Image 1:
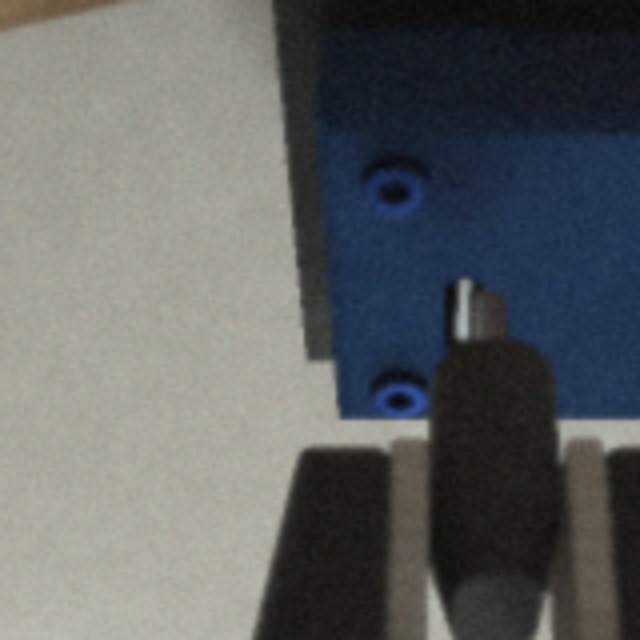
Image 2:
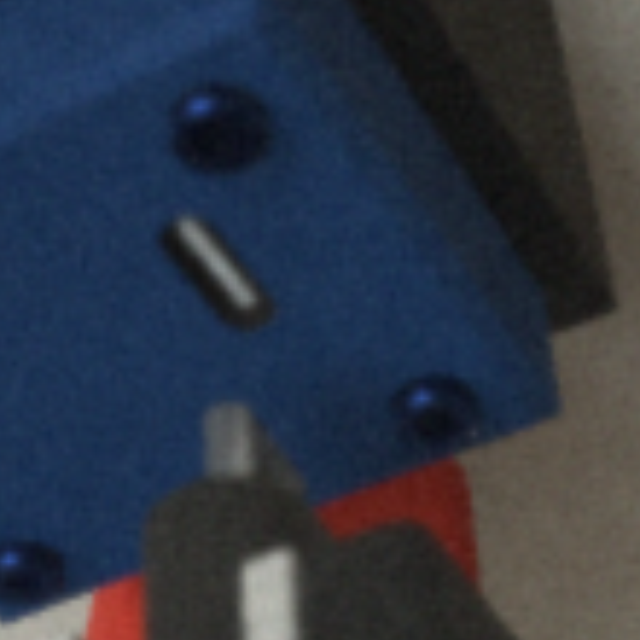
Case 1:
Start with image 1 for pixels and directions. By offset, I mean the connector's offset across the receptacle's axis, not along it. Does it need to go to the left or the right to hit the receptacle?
left
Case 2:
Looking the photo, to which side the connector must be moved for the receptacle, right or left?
Left
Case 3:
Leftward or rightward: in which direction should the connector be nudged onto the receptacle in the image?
Leftward
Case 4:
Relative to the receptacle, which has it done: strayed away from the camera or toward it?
toward
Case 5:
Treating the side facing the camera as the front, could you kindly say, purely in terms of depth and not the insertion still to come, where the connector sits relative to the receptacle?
In front of it
